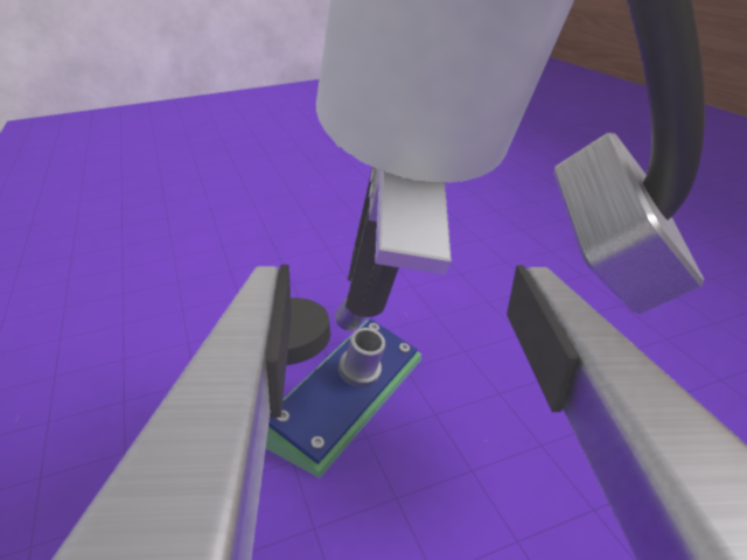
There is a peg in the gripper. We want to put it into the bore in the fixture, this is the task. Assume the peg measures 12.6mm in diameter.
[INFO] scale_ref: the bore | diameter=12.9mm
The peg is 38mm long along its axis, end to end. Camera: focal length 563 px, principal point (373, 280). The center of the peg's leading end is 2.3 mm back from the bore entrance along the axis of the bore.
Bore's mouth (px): (368, 340)
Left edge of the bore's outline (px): (354, 336)
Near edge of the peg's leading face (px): (343, 328)
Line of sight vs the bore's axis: 42 degrees
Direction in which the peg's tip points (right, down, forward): [-0.38, 0.49, 0.79]
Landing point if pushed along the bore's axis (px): (345, 323)
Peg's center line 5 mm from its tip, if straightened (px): (348, 312)
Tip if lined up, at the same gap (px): (369, 337)

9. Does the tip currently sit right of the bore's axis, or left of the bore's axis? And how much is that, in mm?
12.5 mm left

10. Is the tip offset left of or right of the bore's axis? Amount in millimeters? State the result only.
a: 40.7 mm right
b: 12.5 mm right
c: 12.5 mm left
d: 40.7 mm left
c

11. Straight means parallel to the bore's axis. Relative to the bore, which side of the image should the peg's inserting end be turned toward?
Right

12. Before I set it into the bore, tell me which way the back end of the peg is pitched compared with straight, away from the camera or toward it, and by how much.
Toward the camera by 12°

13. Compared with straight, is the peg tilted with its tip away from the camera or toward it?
It's tilted with its tip away from the camera.

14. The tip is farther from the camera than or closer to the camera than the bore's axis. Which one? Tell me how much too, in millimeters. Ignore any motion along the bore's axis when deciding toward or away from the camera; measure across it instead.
6.5 mm farther

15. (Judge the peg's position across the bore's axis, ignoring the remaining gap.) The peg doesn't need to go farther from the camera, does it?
No, it doesn't.
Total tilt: 18 degrees
